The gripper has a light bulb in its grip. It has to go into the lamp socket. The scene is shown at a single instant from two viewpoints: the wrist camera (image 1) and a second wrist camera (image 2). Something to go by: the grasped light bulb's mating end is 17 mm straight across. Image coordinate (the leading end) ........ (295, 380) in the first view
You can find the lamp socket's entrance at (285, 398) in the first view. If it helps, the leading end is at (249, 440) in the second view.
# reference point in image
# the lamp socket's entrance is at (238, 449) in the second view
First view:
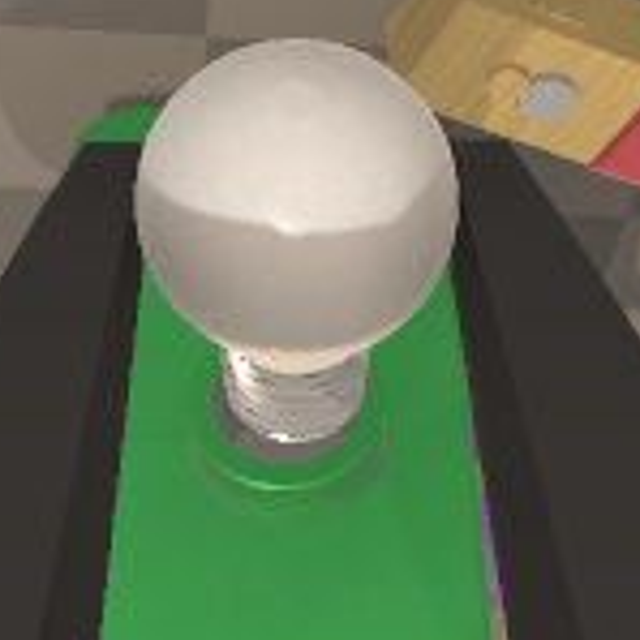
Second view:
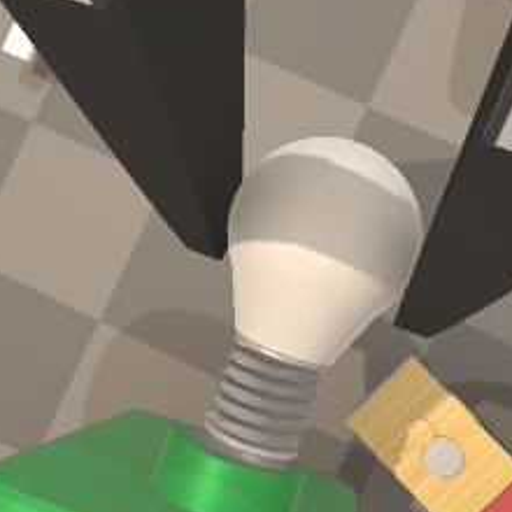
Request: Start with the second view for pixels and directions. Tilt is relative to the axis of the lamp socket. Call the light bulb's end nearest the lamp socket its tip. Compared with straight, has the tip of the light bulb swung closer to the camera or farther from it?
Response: farther
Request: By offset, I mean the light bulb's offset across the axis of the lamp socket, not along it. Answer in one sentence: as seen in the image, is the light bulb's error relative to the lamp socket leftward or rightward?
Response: Its error is rightward.
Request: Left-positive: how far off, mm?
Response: -1.3 mm
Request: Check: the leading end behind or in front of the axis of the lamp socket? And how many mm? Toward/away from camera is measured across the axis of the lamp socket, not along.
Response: 1.1 mm behind
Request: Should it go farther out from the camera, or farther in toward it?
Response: Farther in toward the camera, 1.1 mm.
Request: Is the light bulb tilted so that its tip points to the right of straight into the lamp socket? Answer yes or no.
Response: no
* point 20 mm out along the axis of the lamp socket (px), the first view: (278, 295)
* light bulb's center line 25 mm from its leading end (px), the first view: (295, 264)
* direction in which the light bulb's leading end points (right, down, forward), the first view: [0.01, 0.64, 0.77]
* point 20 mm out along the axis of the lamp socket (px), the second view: (276, 334)
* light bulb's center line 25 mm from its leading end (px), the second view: (300, 300)
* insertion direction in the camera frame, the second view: [-0.31, 0.95, -0.03]
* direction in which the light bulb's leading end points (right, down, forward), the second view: [-0.34, 0.94, 0.06]
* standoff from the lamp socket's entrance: 1.8 mm
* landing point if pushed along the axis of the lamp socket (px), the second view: (246, 450)
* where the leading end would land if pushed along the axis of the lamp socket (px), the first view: (295, 388)
